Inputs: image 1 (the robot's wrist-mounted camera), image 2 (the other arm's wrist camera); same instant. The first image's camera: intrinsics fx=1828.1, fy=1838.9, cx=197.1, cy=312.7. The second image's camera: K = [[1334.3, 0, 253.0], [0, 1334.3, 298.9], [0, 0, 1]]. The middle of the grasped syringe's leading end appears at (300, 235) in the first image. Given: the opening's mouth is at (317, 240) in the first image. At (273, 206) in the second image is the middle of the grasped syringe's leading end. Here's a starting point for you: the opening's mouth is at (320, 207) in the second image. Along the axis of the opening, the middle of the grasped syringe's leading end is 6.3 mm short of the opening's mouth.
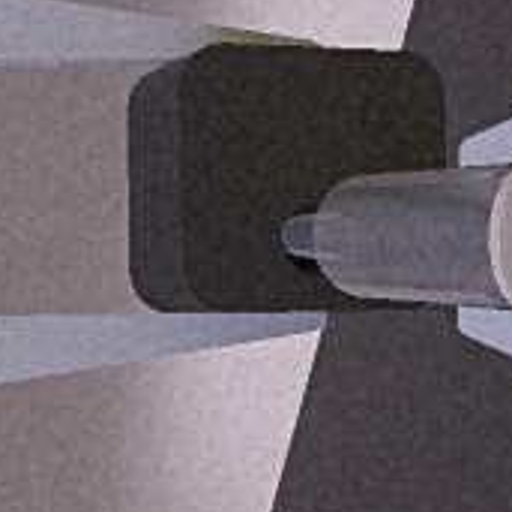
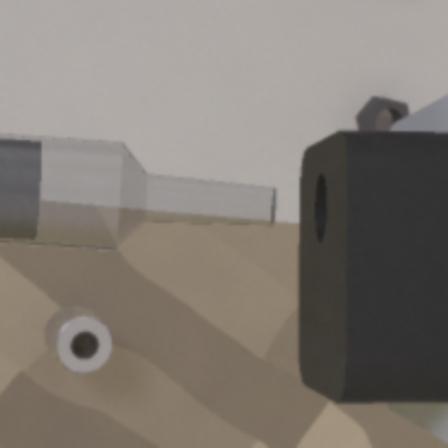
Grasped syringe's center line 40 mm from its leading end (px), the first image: (474, 236)
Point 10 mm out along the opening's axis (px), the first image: (353, 235)
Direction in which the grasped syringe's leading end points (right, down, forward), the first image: [-0.34, -0.04, 0.94]
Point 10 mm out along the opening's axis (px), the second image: (236, 206)
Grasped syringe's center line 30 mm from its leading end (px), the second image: (7, 188)
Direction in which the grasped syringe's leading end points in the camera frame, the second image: [0.99, 0.06, 0.11]
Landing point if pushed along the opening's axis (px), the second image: (327, 207)
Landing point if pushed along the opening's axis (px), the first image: (279, 238)
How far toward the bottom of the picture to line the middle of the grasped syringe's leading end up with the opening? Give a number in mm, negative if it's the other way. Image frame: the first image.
0.8
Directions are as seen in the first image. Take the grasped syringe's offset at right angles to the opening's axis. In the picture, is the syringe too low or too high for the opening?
It's too high in the picture.
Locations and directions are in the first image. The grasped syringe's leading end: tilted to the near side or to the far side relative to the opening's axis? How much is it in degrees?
0°
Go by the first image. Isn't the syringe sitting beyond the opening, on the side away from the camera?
No
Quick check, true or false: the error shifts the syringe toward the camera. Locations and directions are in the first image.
True
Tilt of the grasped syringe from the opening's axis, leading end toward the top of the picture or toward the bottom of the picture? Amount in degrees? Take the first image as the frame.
Up, 3°
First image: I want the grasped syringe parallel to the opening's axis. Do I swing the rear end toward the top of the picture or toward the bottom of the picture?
Up
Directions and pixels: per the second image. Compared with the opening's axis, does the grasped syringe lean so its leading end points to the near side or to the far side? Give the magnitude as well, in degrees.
Near side, 1°
